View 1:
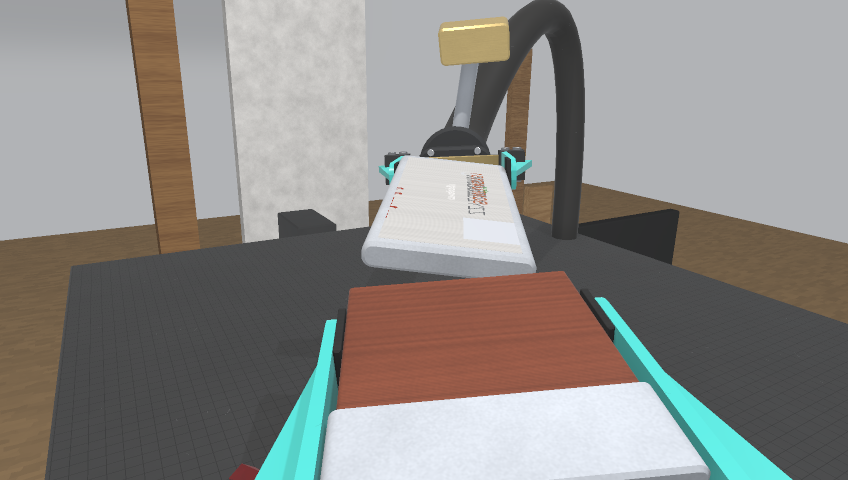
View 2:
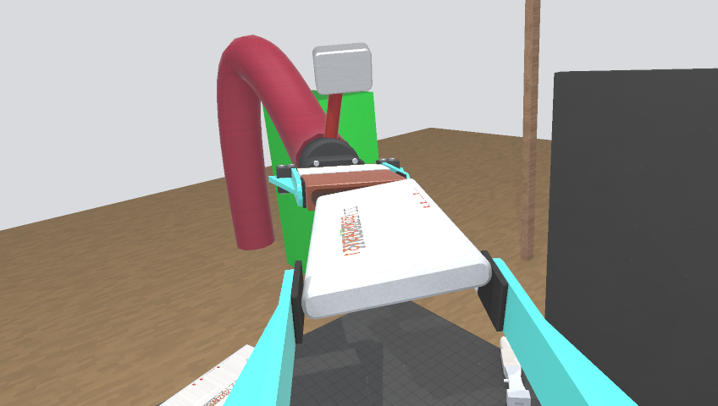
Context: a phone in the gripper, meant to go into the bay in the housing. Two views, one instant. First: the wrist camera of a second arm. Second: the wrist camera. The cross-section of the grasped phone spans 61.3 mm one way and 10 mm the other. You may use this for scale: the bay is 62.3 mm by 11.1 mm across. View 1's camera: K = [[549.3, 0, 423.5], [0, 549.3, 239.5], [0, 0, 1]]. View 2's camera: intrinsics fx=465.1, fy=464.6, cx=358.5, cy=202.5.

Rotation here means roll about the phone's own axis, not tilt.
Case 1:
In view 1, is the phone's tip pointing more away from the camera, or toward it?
toward
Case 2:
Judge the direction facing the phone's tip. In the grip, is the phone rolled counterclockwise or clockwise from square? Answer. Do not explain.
clockwise
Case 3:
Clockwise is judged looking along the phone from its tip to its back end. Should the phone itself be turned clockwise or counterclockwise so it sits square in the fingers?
counterclockwise
